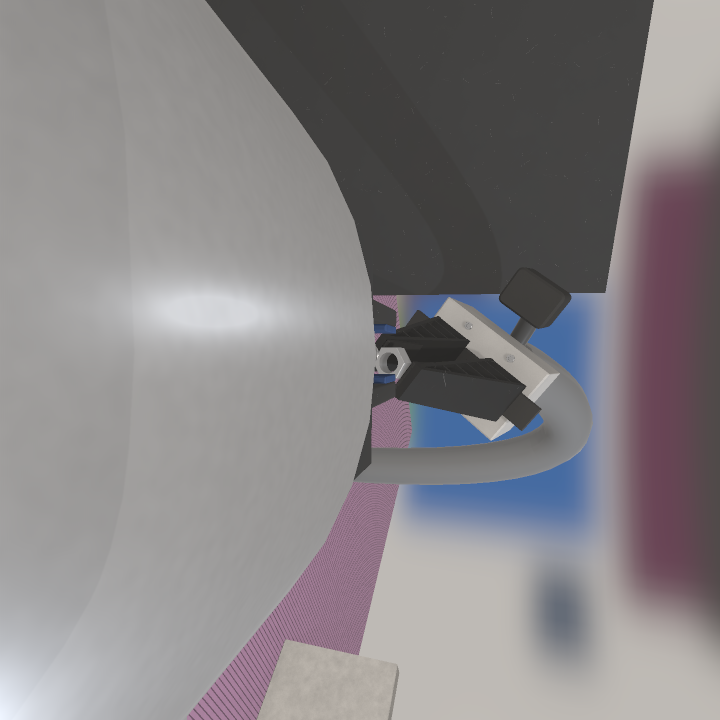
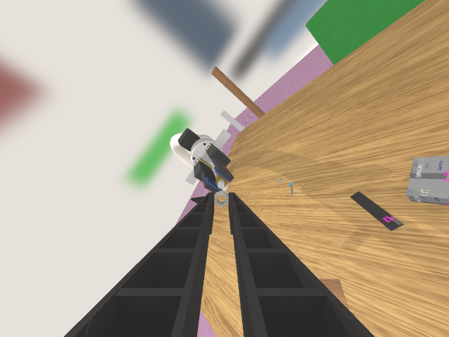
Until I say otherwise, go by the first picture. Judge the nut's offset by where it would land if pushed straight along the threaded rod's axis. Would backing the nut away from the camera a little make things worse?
Yes

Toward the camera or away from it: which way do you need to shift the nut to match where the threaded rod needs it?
Toward

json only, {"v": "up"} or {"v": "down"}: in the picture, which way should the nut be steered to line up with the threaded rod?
{"v": "up"}

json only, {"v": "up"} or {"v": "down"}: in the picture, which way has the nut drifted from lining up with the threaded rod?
{"v": "down"}
